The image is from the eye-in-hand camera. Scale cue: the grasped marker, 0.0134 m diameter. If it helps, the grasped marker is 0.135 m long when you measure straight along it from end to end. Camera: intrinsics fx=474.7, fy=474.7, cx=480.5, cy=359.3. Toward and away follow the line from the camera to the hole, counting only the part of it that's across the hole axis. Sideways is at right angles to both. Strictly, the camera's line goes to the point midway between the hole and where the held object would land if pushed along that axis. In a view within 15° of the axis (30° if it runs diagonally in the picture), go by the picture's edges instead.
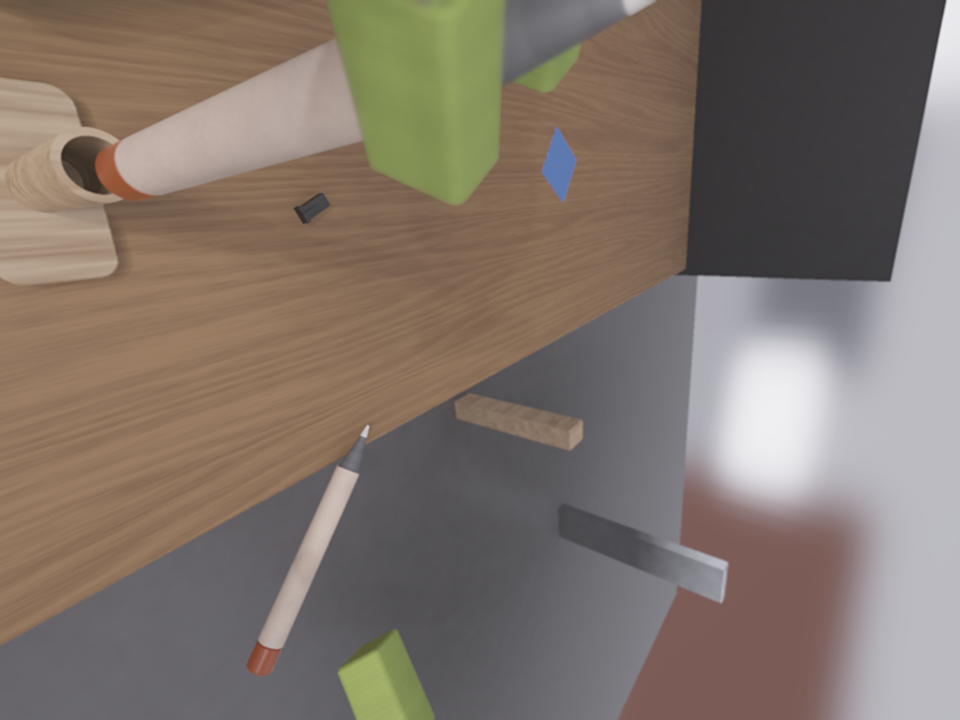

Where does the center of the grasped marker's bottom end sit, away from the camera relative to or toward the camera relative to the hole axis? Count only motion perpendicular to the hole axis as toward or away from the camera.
away

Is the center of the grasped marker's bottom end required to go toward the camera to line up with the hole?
yes

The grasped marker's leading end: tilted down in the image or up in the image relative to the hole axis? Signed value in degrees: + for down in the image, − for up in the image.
+1

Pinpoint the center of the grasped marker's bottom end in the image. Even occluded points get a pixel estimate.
[126, 173]

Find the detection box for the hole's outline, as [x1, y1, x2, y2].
[60, 135, 129, 194]

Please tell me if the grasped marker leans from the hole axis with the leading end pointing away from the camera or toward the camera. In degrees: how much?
toward, 4 degrees

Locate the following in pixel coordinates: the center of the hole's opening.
[96, 165]

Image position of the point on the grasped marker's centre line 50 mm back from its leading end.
[227, 137]

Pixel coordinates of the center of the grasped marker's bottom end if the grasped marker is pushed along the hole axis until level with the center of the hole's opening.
[118, 176]

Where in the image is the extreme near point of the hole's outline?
[66, 174]

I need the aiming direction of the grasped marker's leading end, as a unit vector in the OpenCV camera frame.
[-0.82, -0.08, 0.57]

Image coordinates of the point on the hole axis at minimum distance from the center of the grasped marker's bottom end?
[104, 162]

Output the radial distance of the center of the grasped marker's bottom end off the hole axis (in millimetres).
5 mm
